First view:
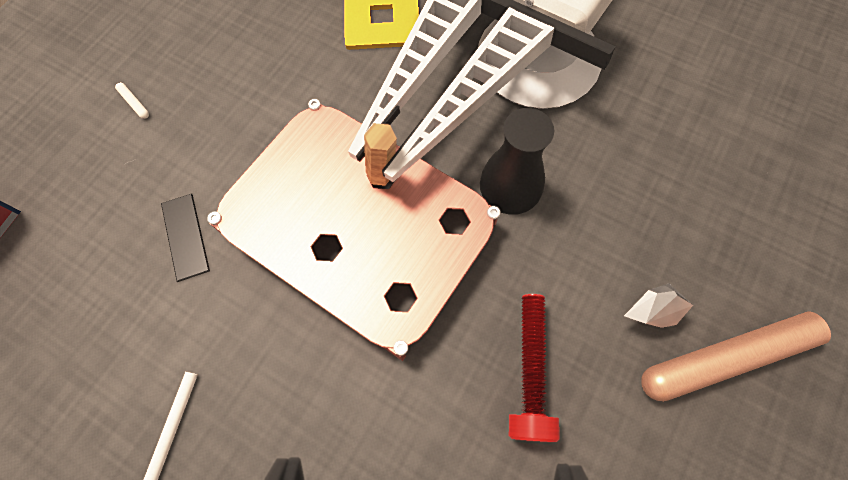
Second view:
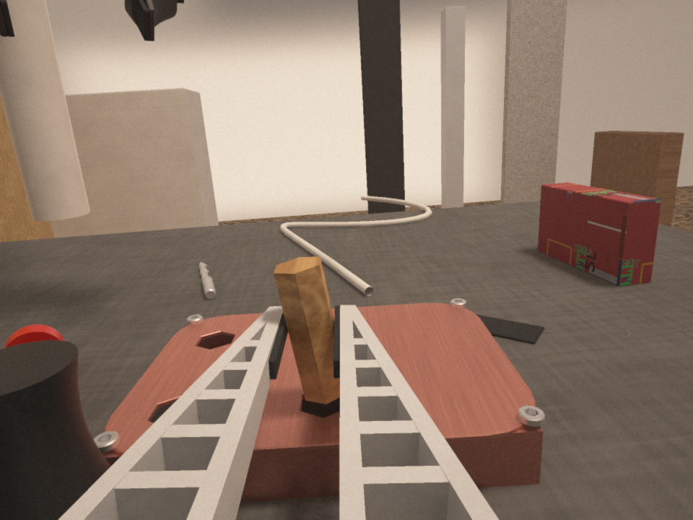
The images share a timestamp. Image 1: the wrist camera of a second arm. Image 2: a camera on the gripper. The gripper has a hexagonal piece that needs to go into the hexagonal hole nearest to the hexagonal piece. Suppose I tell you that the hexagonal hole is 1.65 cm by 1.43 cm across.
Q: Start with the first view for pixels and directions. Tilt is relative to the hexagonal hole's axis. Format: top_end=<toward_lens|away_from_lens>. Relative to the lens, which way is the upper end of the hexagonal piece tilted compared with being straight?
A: top_end=toward_lens

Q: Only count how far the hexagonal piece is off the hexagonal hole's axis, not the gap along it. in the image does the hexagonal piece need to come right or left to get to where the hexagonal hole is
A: right

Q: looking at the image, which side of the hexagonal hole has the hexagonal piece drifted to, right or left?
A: left

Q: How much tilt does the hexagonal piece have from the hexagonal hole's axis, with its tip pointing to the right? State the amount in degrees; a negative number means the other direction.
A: -6

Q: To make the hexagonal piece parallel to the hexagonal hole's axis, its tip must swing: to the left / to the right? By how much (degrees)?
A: Right, 6 degrees
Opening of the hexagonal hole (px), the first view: [382, 176]
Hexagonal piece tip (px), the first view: [379, 173]
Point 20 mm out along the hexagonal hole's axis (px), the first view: [378, 158]
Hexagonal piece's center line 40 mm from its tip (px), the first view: [380, 137]
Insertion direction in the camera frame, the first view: [0.01, 0.34, 0.94]
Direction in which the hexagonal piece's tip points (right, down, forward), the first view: [-0.10, 0.29, 0.95]
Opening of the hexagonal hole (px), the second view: [324, 401]
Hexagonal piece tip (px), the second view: [326, 389]
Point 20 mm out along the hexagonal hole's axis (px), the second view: [319, 342]
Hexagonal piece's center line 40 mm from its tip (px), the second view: [298, 268]
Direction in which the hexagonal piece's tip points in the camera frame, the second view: [0.19, 0.94, 0.30]
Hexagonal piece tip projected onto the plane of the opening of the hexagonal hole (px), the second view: [327, 399]
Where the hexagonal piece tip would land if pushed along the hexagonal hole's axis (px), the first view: [380, 176]

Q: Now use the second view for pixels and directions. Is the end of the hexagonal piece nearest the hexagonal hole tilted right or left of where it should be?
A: right
